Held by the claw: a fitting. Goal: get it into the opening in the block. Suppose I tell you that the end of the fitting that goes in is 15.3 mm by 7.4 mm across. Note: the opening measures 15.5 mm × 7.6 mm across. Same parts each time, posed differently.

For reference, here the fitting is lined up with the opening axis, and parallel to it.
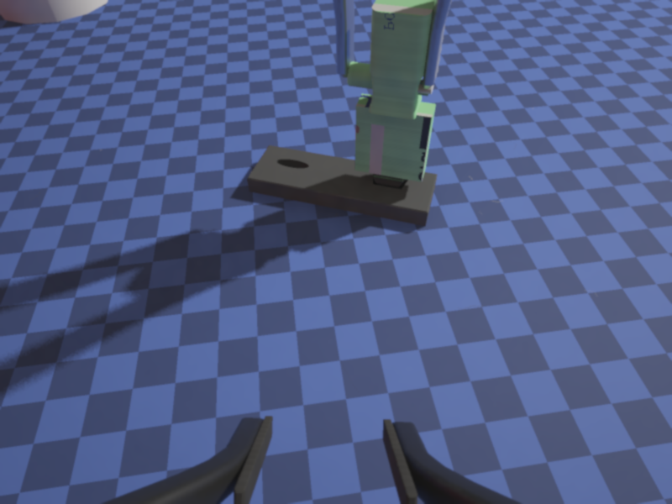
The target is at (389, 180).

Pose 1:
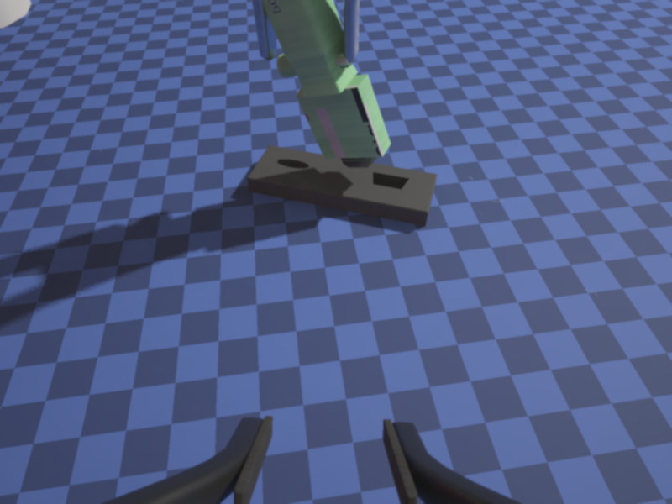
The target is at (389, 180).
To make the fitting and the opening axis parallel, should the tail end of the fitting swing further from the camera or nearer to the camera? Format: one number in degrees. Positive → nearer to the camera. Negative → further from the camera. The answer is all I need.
4
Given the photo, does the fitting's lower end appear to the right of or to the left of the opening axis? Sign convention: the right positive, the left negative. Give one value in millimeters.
-11.7
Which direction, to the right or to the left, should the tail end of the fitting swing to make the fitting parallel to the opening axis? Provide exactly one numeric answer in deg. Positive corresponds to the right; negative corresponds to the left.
20
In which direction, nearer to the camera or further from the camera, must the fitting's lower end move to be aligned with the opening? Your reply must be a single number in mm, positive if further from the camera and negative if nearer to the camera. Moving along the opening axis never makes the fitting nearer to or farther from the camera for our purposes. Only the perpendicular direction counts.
-2.4
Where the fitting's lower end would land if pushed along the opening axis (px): (360, 175)
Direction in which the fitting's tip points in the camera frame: [0.35, 0.69, 0.64]

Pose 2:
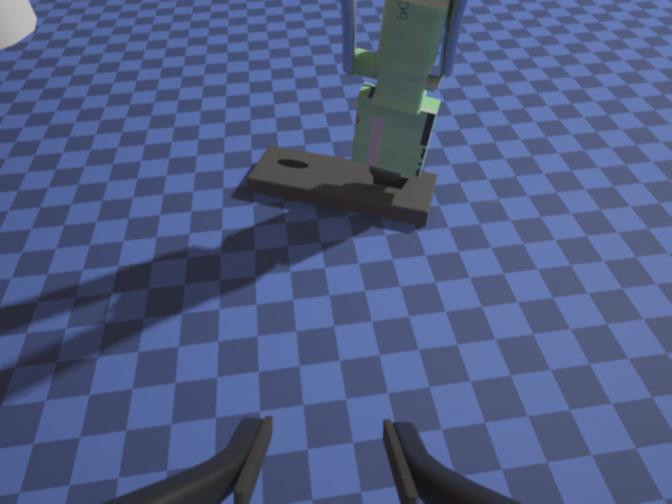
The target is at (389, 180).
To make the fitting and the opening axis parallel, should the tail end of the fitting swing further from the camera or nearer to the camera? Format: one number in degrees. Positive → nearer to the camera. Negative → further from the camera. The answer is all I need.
-2
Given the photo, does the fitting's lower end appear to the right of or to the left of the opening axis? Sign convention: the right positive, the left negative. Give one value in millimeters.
-1.9
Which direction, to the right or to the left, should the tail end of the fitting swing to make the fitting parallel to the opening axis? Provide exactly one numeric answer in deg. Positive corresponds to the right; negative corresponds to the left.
-5
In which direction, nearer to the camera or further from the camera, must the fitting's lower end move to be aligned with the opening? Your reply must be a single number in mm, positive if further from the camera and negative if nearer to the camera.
2.3
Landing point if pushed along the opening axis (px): (384, 184)
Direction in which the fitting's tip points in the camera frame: [-0.06, 0.61, 0.79]

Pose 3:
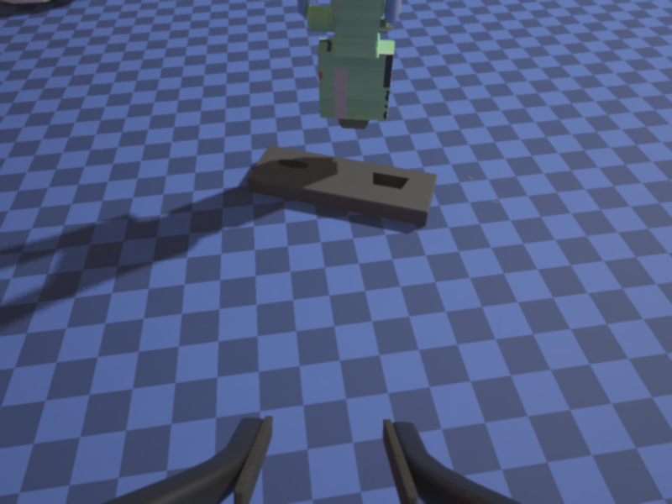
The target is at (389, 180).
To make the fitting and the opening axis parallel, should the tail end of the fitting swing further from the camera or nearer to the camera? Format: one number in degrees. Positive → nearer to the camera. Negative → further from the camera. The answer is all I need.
-5
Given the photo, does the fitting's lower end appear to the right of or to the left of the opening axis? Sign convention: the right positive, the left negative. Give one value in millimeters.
-15.8
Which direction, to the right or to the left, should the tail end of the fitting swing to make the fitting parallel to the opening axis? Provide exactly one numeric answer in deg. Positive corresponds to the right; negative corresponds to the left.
-1
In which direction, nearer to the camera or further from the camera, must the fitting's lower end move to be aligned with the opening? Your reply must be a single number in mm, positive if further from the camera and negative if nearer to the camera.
-19.4
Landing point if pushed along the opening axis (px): (353, 150)
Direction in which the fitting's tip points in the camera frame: [0.00, 0.58, 0.81]

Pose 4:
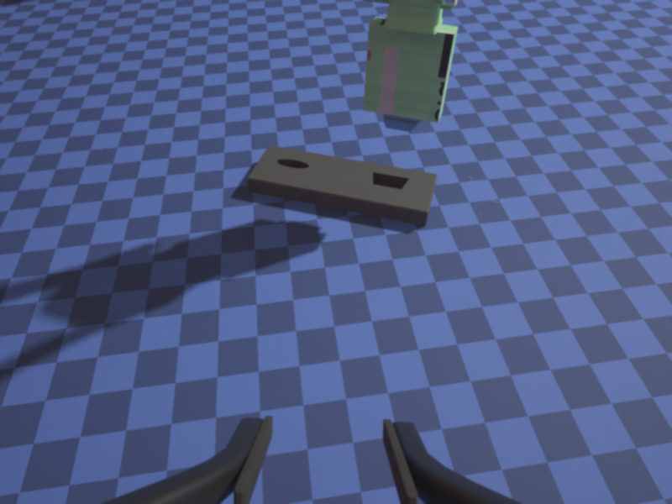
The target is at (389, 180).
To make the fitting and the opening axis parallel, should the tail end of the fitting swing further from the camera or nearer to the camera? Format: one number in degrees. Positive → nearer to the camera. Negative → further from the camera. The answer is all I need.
8
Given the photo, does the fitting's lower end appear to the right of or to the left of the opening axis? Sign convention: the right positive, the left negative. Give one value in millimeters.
2.4
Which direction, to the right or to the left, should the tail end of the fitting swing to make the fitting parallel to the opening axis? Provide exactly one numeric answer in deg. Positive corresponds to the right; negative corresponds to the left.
-2
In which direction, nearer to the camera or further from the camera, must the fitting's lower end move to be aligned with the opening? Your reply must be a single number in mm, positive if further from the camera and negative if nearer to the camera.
0.5
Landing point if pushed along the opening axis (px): (394, 182)
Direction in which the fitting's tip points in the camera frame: [-0.03, 0.75, 0.66]

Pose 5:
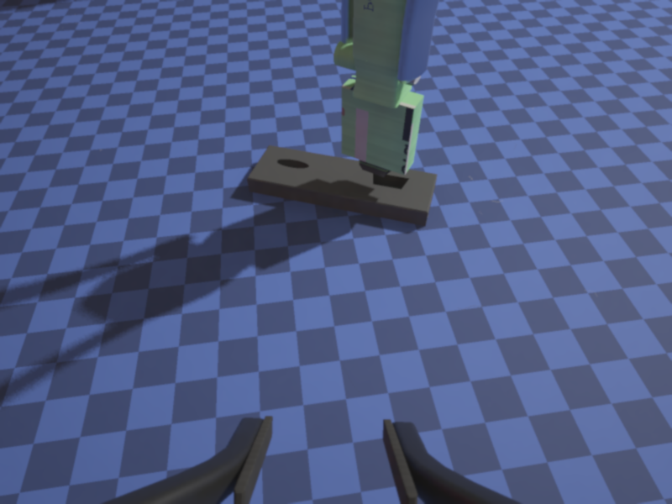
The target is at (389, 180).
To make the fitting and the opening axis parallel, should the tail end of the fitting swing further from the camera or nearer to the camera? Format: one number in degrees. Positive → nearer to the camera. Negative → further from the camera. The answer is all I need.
-2
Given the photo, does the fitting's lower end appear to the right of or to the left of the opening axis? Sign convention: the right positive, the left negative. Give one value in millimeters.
-5.5
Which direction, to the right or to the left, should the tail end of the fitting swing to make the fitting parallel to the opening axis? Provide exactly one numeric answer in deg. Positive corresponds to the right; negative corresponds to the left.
-1
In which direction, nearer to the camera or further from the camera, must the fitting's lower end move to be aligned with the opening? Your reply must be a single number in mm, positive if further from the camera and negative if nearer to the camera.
1.4
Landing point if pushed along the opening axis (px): (375, 182)
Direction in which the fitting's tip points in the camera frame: [0.01, 0.63, 0.78]
